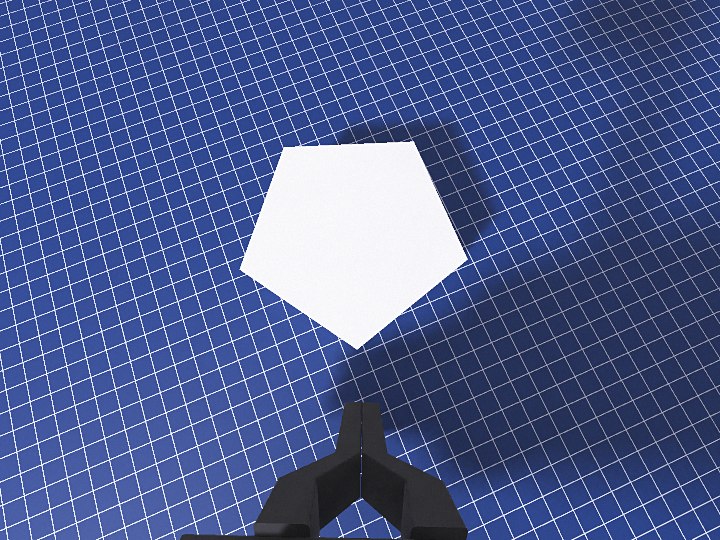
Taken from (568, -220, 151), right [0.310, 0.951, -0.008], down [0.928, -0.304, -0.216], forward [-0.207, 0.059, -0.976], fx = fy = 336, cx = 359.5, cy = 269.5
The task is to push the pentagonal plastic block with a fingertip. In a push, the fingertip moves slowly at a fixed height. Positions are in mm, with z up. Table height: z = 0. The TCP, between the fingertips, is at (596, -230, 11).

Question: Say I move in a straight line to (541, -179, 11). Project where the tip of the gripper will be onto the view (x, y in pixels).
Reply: (435, 254)

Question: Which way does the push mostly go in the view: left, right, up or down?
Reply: up

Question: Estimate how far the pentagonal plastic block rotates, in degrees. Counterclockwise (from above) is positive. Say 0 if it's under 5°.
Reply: 21
